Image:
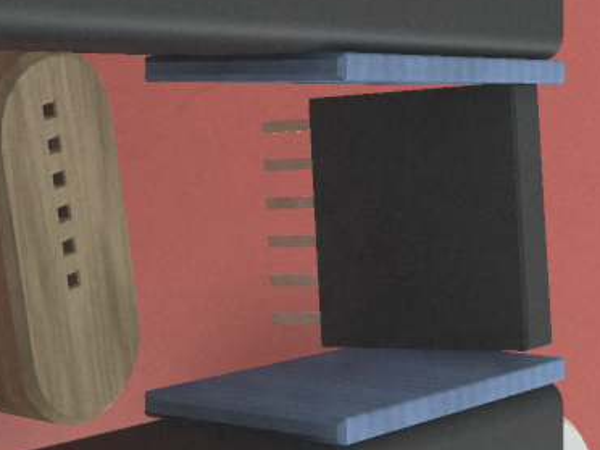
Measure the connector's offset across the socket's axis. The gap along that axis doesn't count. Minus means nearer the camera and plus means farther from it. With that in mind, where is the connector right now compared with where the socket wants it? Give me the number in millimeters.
+2 mm

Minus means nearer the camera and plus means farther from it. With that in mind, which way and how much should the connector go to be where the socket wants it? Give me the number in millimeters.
-2 mm

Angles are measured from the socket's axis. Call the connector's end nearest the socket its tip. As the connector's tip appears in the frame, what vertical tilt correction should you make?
Tip tilted up

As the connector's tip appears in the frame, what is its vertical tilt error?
Tip tilted down

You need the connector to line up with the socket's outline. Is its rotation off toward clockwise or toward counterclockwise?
It's off toward clockwise.

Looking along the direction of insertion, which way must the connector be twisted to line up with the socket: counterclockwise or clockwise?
counterclockwise

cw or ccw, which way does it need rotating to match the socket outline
ccw
